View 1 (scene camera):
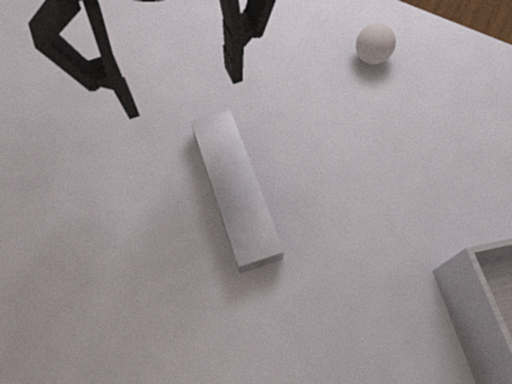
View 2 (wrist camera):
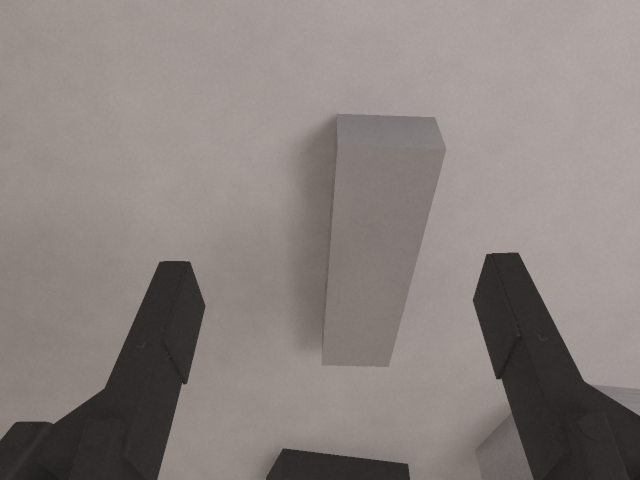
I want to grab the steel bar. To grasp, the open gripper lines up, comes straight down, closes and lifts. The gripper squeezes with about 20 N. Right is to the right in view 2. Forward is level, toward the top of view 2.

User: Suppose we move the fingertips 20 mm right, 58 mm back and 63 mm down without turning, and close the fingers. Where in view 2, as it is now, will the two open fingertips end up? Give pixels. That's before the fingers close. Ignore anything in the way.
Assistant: [289, 264] and [457, 260]

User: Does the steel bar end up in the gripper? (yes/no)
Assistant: yes
